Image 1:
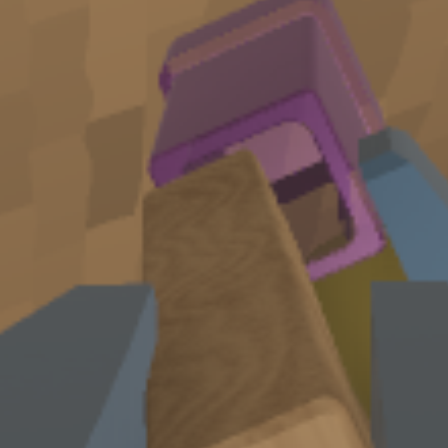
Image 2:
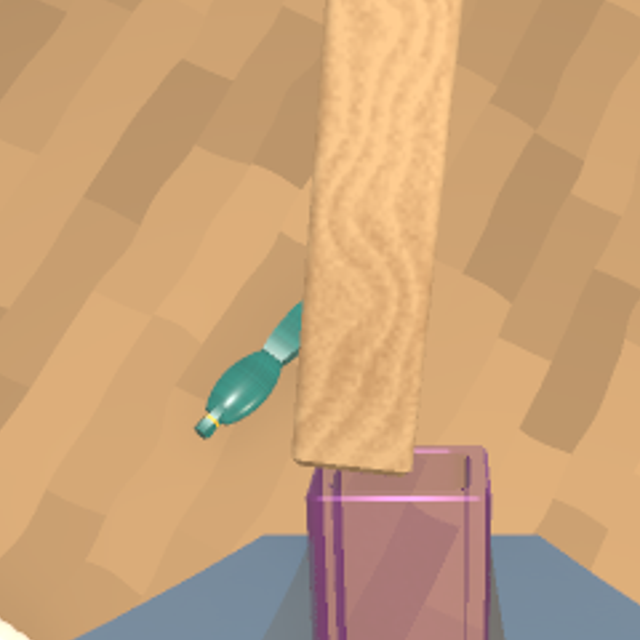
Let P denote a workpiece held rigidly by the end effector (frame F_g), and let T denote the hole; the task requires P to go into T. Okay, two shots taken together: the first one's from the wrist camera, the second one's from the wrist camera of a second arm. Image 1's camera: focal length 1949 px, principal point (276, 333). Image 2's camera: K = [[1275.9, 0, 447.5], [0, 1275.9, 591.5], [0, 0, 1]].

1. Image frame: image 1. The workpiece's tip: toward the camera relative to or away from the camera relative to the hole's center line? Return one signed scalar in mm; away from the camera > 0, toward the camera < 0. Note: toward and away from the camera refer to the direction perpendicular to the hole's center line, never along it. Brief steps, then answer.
Image 1: tip at (220, 225), hole at (267, 206)
Image 2: tip at (354, 458), hole at (401, 468)
Let g be the gap along the axis, d the offset away from image 1's camera, and s the offset to the right in image 1
s ≈ -4.0 mm
In image 1 it looks 2.0 mm out along the axis: 0.28 g + 0.96 d + 0.04 s = 2.0
In image 2 it looks 1.1 mm out along the axis: 0.95 g - 0.25 d - 0.16 s = 1.1
Solving: g = 1.0 mm, d = 2.0 mm
Answer: +2.0

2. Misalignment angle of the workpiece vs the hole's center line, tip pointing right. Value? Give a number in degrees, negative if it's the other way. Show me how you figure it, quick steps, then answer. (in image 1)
Tip at (220, 225)
50 mm back along its center line: (252, 380)
If it were straight, that would be at (188, 445)
The difference has a component of 56.7 px right
At about 15.25 px/mm, that's 56.7 / 15.25 = 3.7 mm
Its tail end leans asin(3.7 / 50) = 4° that way, so its tip points left
Answer: -4

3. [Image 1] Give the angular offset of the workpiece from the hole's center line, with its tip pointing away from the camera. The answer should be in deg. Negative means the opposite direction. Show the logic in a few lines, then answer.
If it were straight, the workpiece would be seen about 17° from end-on
It's seen about 12° from end-on
Its tail end leans 17 - 12 = 5° toward the camera, so its tip points away from the camera
Answer: +5

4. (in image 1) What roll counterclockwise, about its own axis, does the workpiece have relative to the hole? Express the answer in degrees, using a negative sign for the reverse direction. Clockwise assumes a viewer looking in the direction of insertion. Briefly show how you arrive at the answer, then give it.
Across its tip, its midline runs from (170, 247) to (269, 202)
Matched to the hole, that would run from (170, 248) to (269, 201)
So it's rolled about 1° clockwise
Answer: -1

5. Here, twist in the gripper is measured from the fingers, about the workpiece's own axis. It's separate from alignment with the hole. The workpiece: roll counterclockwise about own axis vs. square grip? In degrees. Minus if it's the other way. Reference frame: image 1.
+23
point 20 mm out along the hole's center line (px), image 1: (262, 276)
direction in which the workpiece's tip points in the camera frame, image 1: [-0.07, -0.26, 0.96]
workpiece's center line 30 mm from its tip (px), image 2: (385, 126)
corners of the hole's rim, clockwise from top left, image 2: (340, 449), (466, 449), (468, 489), (329, 489)
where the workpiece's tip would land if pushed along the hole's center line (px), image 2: (354, 467)
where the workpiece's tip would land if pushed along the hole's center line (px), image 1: (220, 222)
